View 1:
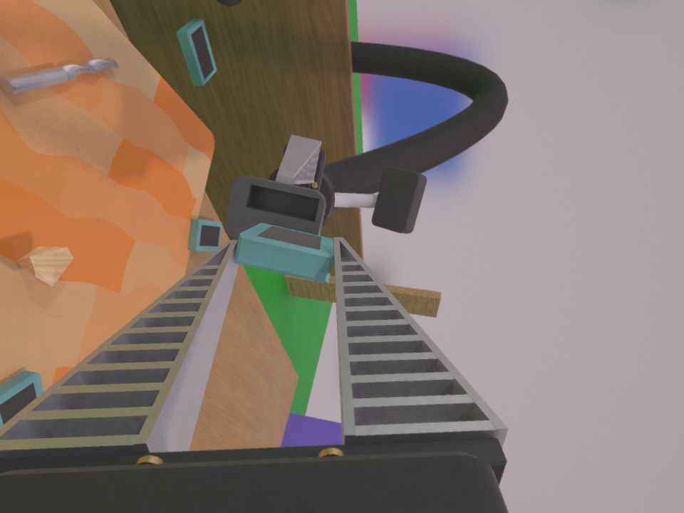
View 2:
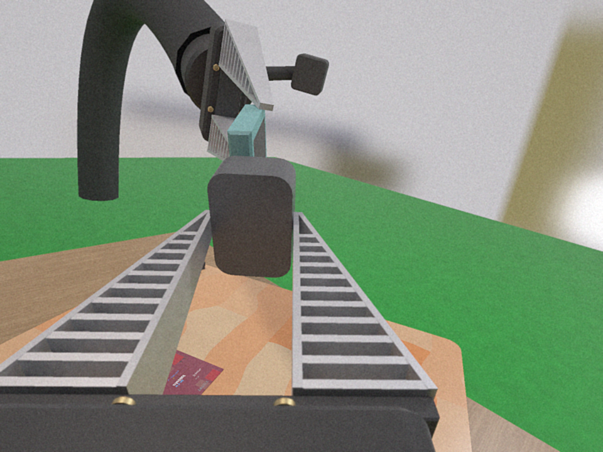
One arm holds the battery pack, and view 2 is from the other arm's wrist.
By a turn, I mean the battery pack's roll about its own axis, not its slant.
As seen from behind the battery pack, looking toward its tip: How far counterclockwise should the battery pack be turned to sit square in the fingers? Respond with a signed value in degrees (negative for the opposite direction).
14
